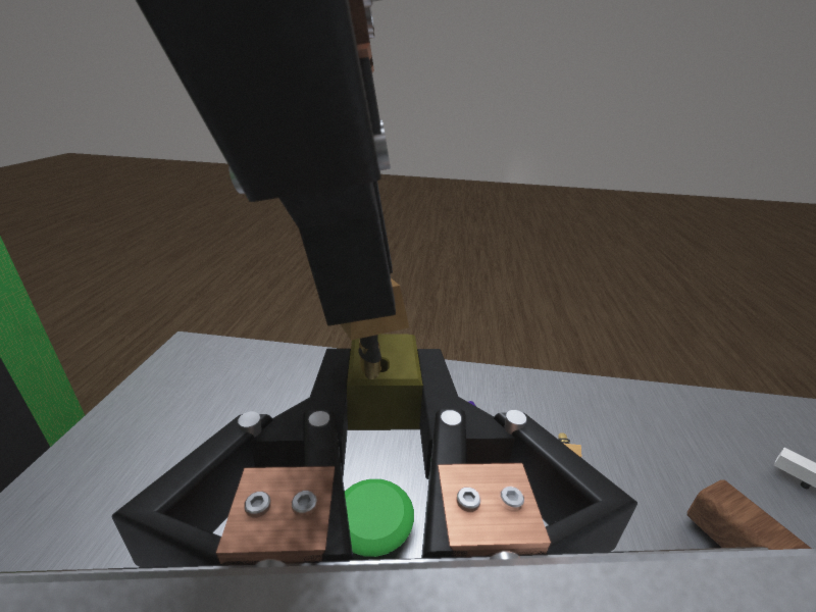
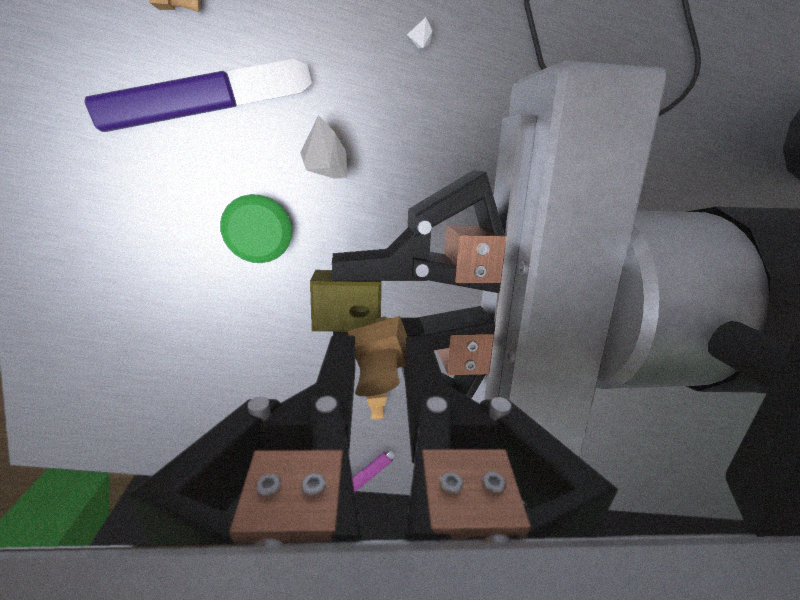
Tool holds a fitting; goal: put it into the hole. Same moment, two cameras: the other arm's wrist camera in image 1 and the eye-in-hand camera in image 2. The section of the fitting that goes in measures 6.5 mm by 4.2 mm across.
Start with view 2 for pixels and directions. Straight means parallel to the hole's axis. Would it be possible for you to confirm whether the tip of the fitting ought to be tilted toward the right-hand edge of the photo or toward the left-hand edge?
It ought to be tilted toward the left-hand edge.
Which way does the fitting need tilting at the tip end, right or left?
Left
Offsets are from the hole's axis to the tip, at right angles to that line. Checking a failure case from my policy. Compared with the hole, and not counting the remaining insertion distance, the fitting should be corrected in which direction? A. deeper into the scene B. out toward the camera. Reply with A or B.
B
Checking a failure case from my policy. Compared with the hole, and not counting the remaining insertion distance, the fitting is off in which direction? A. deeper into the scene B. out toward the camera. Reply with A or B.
A
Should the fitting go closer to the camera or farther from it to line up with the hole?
Closer
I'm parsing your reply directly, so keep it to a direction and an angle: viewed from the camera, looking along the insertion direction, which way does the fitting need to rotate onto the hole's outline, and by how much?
clockwise 20°
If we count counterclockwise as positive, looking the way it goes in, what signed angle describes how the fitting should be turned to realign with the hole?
-20°
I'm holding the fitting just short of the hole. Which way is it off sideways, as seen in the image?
Right.
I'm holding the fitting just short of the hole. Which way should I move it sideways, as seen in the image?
Left.
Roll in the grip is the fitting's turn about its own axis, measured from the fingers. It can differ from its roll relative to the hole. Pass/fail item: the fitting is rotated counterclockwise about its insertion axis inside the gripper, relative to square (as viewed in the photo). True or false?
True
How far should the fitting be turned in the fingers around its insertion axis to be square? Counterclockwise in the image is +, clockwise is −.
-21°
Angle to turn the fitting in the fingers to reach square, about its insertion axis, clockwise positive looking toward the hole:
+21°
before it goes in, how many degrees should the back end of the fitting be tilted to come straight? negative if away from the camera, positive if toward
+3°
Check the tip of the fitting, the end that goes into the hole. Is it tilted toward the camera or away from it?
Toward the camera
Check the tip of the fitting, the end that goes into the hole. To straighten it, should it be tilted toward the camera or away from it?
Away from it
